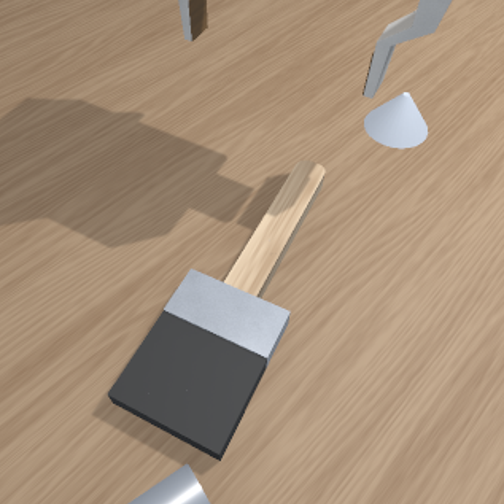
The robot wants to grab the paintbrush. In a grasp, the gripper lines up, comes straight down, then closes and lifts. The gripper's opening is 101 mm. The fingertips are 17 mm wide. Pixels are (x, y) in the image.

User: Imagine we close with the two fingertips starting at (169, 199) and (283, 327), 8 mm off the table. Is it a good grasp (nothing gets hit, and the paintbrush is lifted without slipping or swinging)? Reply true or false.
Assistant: false
